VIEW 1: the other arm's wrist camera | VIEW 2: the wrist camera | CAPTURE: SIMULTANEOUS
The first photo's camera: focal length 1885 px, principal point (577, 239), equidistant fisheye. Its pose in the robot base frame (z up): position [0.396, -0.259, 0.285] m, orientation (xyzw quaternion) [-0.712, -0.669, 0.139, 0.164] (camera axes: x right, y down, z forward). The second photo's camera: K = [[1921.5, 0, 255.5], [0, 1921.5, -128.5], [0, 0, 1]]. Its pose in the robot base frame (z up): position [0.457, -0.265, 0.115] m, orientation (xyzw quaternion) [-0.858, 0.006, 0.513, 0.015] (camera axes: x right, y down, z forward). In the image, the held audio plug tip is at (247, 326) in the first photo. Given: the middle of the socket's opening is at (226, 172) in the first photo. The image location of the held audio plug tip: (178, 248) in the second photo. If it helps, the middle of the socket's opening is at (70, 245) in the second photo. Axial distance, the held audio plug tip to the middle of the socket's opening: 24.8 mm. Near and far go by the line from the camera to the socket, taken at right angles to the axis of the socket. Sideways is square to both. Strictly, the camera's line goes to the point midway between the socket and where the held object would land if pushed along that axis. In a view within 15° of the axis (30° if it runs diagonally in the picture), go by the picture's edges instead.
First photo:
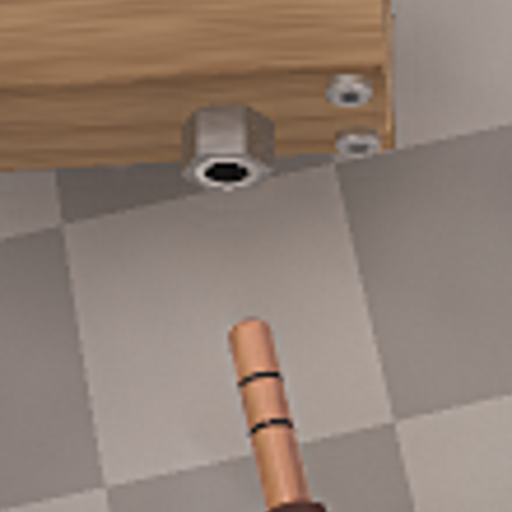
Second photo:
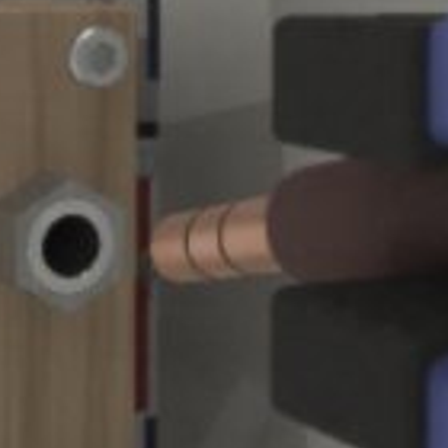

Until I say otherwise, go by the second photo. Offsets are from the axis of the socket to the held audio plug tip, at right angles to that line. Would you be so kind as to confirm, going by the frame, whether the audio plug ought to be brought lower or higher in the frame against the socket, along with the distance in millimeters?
Lower, 3 mm

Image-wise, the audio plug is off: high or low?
High

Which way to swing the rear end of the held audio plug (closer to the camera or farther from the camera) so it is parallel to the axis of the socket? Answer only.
farther

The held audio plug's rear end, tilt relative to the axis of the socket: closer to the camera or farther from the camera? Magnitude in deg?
7 degrees closer

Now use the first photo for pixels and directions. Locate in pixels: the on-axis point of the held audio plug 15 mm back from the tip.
(268, 419)

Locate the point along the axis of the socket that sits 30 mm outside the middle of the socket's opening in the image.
(224, 359)

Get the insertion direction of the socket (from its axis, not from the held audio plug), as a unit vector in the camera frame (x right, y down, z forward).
[-0.07, -0.91, 0.42]

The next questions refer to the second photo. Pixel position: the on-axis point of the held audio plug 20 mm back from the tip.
(267, 234)

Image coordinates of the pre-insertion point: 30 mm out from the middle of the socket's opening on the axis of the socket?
(197, 293)

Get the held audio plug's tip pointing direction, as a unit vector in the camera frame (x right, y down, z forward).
[-0.42, 0.23, 0.88]

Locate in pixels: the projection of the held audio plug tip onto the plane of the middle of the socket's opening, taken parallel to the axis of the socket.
(75, 214)

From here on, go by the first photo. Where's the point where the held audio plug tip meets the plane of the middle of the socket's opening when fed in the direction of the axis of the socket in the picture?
(248, 173)

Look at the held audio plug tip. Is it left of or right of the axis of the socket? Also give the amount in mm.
3 mm right

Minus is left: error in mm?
3 mm
